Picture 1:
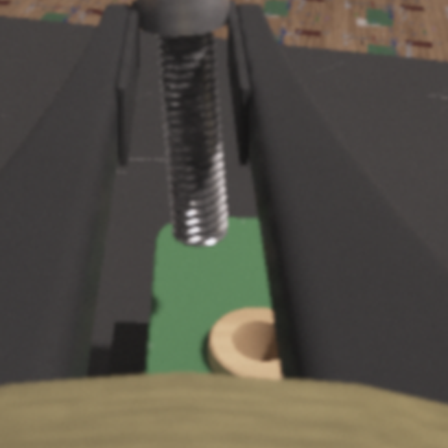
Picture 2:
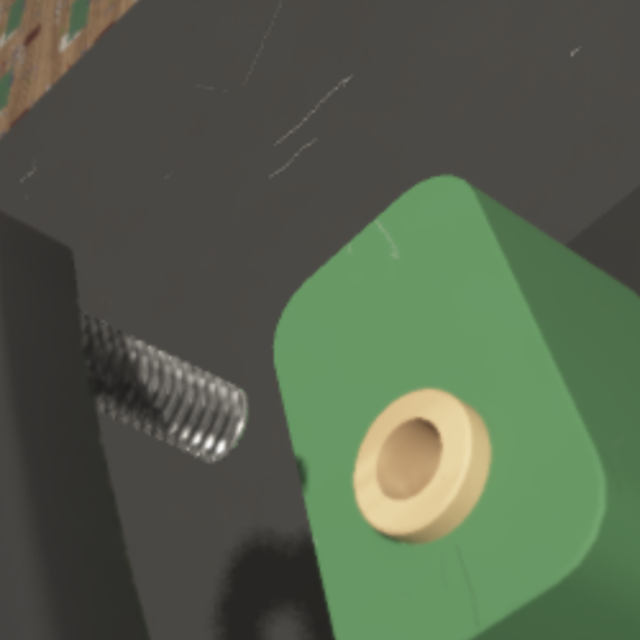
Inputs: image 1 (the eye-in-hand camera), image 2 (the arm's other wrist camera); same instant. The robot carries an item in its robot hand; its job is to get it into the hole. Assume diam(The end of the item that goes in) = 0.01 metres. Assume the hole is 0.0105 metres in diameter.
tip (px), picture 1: (200, 233)
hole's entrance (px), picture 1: (261, 340)
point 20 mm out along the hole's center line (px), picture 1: (268, 237)
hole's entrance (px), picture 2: (408, 458)
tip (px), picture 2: (226, 426)
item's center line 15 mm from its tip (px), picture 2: (121, 376)
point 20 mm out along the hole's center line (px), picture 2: (281, 388)
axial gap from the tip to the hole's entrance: 17.8 mm
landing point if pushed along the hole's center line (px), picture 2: (334, 484)
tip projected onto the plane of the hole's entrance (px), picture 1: (195, 322)
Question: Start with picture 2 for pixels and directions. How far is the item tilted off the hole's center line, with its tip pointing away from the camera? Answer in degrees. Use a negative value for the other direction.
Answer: -7
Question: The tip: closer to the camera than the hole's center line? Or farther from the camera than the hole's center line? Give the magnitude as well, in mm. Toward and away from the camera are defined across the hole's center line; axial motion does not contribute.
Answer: farther, 9.9 mm
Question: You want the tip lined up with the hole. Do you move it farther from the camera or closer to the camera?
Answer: closer
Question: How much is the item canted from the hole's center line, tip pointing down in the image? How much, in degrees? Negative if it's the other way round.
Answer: -3
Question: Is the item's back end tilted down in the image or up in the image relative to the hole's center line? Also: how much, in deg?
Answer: down, 3°
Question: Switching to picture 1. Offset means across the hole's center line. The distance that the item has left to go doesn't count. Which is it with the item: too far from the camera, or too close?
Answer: Too far from the camera, 3.1 mm.
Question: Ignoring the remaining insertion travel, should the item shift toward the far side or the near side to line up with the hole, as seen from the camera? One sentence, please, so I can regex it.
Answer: It should shift toward the near side.
